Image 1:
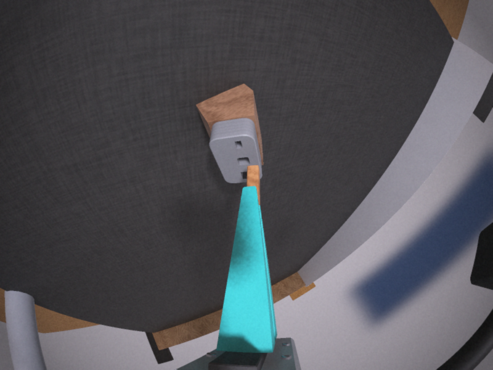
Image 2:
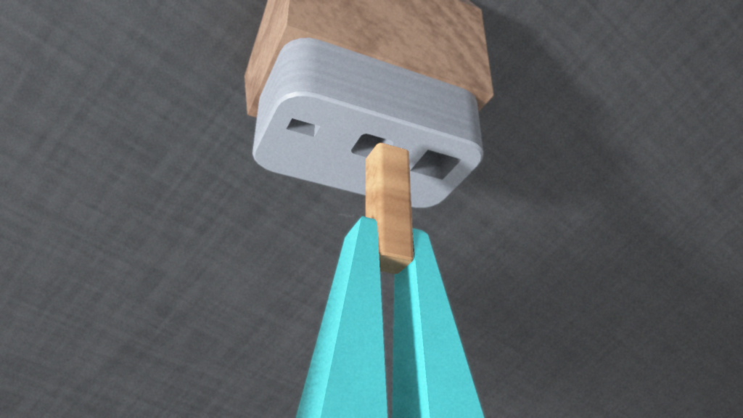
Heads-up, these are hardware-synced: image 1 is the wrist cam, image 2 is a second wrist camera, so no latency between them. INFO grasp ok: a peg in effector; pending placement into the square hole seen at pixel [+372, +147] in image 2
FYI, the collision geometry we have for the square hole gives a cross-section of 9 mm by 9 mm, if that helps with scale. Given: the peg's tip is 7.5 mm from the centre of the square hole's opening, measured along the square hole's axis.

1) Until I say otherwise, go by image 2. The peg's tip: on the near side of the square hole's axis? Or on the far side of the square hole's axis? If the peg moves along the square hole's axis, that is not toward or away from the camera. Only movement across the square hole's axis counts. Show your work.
Image 2: tip at (387, 154), square hole at (372, 147)
Image 1: tip at (253, 168), square hole at (243, 161)
Let g be the gap along the axis, d the offset away from image 2's camera, and s the offset to the right in image 2
s ≈ 3.8 mm
In image 2 it looks 1.8 mm out along the axis: 0.78 g + 0.62 d - 0.01 s = 1.8
In image 1 it looks 7.5 mm across the axis (right is positive): -0.81 d + 0.59 s = 7.5
Solving: g = 7.5 mm, d = -6.5 mm
=> Near side

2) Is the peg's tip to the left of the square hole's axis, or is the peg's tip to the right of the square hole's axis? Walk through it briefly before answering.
Tip at (387, 154), square hole at (372, 147)
Gap along the axis ≈ 7.5 mm
Pushed straight in, it lands at (386, 130)
Its miss has a component of 14.9 px right
Scale that way ≈ 3.96 px/mm
Offset = 14.9 / 3.96 = 3.8 mm
=> Right

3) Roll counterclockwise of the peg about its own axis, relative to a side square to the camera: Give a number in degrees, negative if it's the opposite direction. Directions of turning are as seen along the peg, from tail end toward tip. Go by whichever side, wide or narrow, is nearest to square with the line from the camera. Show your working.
Across its tip, its midline runs from (372, 150) to (401, 158)
Square to the camera, that would run from (371, 154) to (402, 154)
So it's rolled about 26° clockwise
=> -26
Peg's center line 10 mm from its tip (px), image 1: (253, 179)
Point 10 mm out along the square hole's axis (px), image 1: (243, 171)
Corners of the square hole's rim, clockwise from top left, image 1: (236, 158), (248, 156), (250, 164), (239, 165)
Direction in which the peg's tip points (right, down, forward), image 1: [0.03, -0.85, 0.53]
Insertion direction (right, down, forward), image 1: [0.00, -0.84, 0.54]
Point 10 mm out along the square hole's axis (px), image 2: (372, 178)
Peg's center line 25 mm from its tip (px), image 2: (389, 246)
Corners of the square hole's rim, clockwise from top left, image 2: (363, 132), (395, 141), (380, 161), (349, 152)
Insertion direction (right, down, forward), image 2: [0.00, -0.84, 0.54]
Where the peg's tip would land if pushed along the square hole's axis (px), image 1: (253, 160)

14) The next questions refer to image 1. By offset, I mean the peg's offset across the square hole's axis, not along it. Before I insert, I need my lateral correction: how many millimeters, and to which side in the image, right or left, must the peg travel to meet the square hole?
7.5 mm, left

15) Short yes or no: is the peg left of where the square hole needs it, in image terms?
No
